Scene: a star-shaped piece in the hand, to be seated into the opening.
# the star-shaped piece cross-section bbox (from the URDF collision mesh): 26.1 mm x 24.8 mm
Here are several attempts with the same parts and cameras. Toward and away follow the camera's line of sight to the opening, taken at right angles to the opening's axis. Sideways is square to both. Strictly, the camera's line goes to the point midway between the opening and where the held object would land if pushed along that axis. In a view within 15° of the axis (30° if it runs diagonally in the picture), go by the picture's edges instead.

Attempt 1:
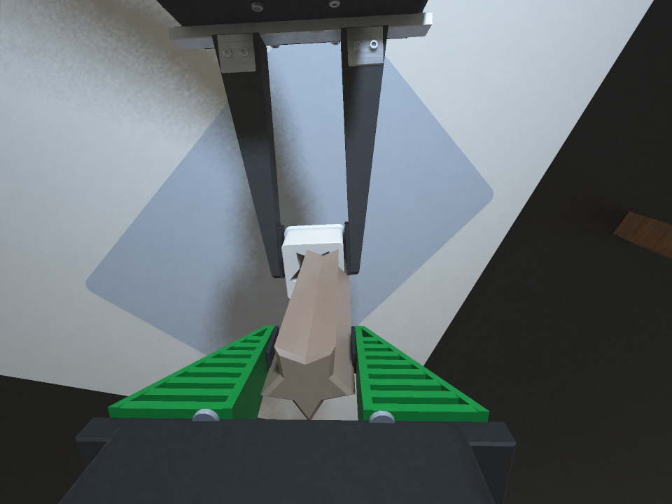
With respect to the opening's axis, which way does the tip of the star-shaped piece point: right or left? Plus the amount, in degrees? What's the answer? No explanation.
Right, 2°

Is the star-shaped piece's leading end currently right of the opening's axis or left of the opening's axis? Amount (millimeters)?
Right, 4.7 mm

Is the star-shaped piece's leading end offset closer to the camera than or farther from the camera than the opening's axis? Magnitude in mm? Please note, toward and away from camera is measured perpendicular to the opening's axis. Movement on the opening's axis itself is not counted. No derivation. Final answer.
Closer, 4.6 mm

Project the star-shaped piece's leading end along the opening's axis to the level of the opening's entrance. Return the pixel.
(324, 265)

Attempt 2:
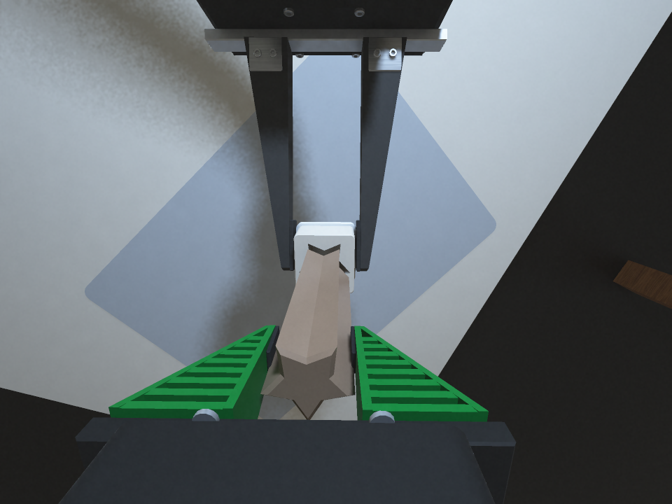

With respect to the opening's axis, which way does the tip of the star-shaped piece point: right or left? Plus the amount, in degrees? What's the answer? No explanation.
0°

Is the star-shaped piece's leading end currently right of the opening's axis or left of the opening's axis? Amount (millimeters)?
0.0 mm

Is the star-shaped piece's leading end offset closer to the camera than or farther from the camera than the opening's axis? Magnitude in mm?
0.0 mm

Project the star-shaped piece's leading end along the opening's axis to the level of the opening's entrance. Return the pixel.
(324, 264)

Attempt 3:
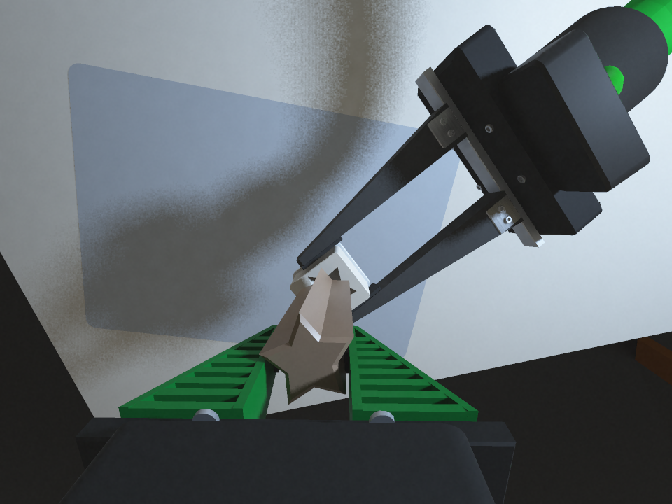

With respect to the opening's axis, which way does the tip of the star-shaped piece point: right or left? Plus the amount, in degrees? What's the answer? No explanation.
Right, 1°

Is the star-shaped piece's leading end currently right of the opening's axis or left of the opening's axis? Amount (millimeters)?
Left, 1.8 mm

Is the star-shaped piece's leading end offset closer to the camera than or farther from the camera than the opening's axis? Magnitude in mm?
Closer, 1.8 mm

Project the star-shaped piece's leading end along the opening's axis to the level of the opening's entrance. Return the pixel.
(327, 288)

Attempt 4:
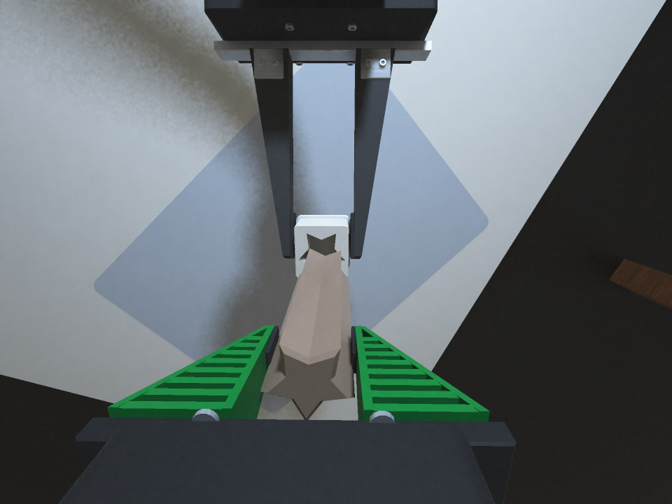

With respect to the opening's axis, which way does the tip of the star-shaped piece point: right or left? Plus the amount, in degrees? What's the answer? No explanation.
0°

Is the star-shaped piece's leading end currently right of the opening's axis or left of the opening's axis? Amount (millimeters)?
Right, 3.0 mm

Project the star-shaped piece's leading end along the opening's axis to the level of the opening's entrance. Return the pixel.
(326, 253)

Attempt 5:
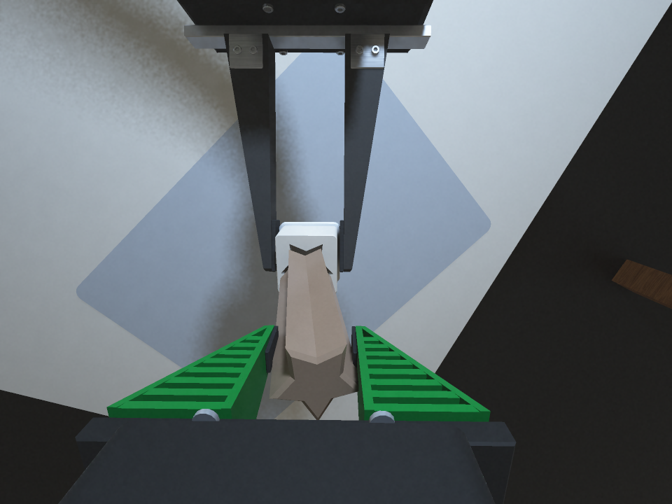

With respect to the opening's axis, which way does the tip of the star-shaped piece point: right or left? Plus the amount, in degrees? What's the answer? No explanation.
Left, 8°

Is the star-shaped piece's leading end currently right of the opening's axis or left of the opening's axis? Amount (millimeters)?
Left, 0.1 mm

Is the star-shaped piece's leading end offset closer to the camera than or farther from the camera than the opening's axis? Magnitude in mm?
Farther, 0.4 mm

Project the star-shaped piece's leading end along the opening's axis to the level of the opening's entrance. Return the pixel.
(306, 266)

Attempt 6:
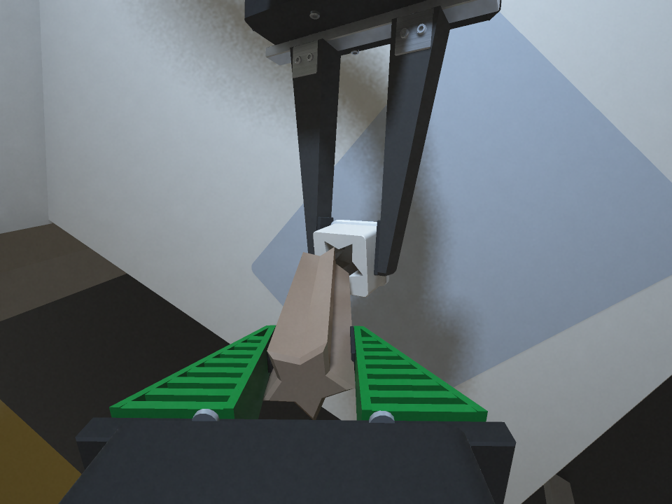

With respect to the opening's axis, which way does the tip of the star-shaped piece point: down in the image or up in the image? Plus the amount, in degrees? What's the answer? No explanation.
Up, 16°

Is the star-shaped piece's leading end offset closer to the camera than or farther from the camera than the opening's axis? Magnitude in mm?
Farther, 5.2 mm

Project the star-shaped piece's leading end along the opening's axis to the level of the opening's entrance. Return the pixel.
(330, 264)

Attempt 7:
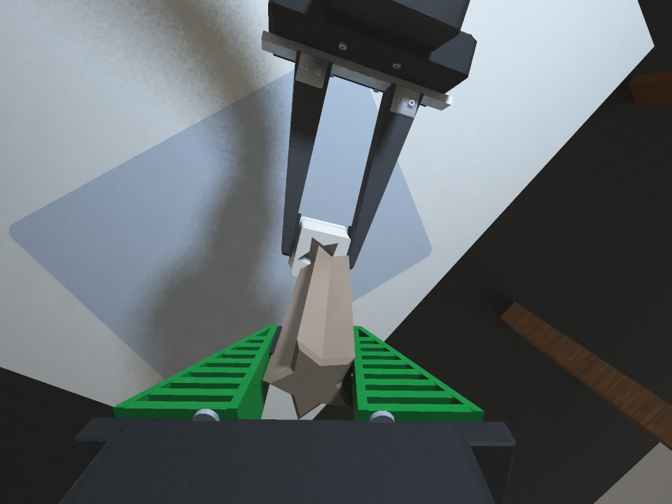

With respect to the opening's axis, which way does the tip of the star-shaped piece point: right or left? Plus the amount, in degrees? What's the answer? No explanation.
Right, 8°

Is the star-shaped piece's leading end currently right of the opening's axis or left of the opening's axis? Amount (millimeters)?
Right, 1.9 mm

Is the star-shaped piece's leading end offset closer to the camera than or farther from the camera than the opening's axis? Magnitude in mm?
Closer, 7.3 mm

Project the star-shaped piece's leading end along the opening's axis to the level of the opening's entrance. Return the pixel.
(320, 246)

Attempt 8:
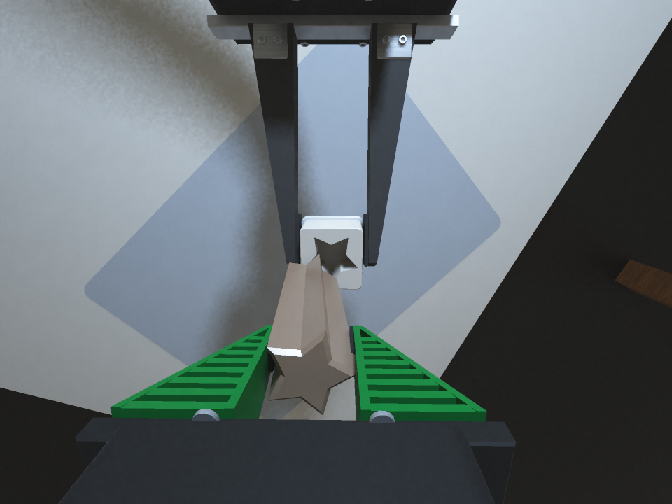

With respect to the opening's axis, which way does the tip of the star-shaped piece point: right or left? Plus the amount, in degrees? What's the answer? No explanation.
Left, 4°

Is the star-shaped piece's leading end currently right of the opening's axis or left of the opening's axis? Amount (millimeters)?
Left, 9.1 mm

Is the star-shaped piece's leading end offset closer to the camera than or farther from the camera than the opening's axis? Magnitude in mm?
Farther, 11.1 mm

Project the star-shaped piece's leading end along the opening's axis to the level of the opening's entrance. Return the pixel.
(310, 276)
